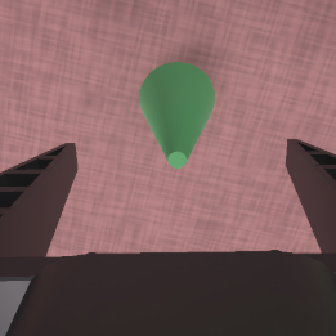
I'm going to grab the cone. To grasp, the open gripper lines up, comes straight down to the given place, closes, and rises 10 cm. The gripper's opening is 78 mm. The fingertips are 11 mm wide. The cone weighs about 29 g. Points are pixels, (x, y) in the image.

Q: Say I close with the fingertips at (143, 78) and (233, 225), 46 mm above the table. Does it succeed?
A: Yes
